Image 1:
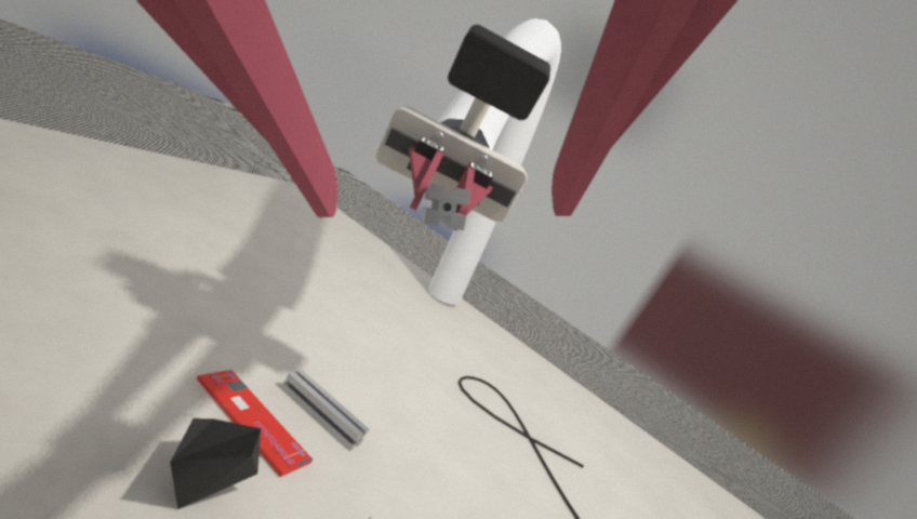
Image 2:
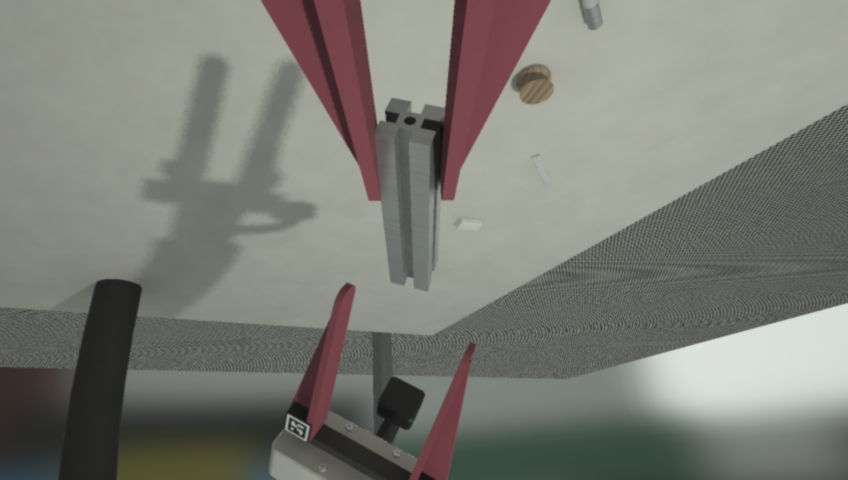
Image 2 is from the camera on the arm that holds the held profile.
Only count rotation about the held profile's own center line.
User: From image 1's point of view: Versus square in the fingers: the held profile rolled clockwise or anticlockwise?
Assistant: anticlockwise

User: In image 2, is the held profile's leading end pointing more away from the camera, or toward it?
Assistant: away

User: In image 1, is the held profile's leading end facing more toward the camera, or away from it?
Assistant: toward

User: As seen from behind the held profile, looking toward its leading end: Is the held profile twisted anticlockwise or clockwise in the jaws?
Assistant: clockwise
